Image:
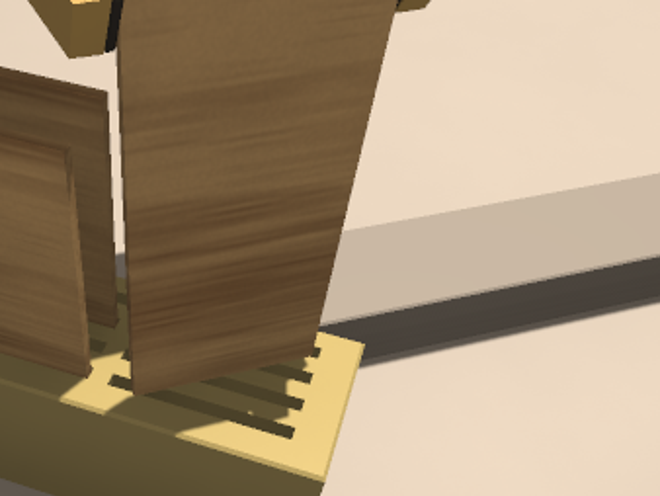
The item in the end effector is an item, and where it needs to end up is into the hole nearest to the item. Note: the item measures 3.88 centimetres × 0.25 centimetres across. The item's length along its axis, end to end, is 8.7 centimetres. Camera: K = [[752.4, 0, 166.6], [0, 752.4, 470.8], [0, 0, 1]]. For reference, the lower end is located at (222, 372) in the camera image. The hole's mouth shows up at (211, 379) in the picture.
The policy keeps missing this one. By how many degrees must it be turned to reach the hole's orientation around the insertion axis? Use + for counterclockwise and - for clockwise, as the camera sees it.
-37°
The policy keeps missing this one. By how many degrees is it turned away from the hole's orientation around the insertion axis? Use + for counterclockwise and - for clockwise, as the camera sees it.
37°
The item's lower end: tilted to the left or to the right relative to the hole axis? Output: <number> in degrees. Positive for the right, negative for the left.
1
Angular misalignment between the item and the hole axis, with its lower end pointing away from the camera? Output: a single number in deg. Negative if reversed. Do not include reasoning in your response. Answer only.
-2
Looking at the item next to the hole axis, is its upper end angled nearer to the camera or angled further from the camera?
Further
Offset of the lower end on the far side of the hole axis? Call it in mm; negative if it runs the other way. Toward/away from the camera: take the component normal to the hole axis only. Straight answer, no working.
0.4
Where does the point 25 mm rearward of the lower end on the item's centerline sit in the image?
(232, 277)
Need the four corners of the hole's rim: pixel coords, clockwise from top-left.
(126, 348), (304, 399), (300, 411), (120, 358)
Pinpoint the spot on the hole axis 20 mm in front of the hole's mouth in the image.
(219, 310)
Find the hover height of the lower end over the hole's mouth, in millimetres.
2.2
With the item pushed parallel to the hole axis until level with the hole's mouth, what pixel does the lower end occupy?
(221, 378)
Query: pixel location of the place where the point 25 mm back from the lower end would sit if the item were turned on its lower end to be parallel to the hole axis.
(234, 281)
